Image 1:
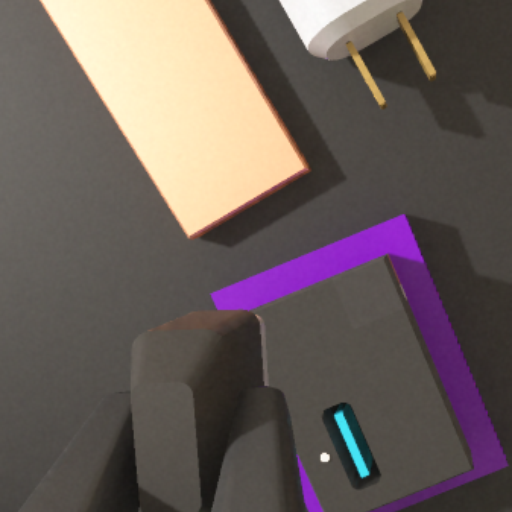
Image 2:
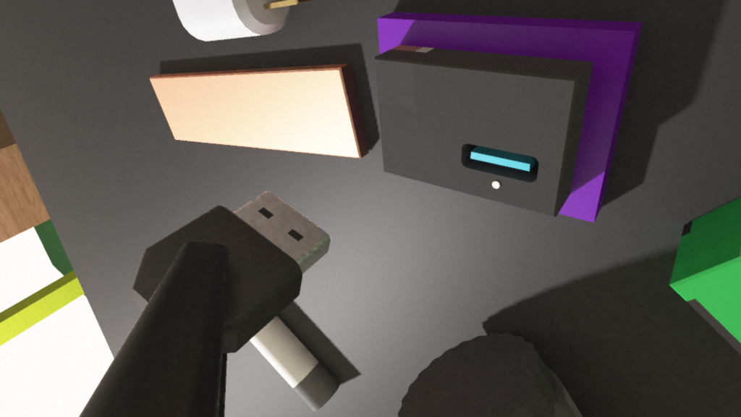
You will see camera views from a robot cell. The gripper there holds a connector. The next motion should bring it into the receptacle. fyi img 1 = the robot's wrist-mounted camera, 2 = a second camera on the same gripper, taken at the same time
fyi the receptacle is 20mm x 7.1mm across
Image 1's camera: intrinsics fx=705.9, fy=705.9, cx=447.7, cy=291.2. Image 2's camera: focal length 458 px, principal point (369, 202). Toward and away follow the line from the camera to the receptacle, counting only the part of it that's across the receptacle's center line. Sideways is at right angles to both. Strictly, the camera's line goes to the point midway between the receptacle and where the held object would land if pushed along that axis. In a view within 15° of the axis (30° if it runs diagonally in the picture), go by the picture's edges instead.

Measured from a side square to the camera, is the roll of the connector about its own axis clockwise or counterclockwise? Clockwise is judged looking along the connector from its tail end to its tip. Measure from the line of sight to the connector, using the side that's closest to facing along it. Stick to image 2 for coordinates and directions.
Counterclockwise
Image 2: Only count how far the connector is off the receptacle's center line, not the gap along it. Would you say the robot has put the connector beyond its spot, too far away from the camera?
Yes
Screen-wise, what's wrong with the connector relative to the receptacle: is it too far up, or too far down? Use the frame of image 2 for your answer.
It's too far up on the screen.
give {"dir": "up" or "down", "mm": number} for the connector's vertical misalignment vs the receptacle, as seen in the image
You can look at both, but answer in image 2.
{"dir": "up", "mm": 20.8}
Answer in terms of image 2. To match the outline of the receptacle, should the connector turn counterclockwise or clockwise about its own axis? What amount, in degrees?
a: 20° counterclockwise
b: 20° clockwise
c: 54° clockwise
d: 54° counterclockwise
a
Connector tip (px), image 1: (247, 376)
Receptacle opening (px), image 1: (351, 446)
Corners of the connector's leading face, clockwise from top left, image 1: (222, 316), (264, 314), (272, 436), (231, 438)
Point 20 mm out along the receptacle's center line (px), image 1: (340, 480)
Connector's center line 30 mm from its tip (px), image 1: (179, 438)
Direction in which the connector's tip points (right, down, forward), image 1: [-0.03, -0.11, 0.99]
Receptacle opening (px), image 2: (497, 162)
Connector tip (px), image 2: (296, 221)
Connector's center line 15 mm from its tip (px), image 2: (245, 259)
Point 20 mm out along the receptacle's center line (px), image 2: (462, 200)
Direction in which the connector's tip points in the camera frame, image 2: [0.58, -0.48, 0.66]
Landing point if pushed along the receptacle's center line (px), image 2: (402, 142)
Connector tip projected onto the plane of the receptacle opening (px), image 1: (299, 330)
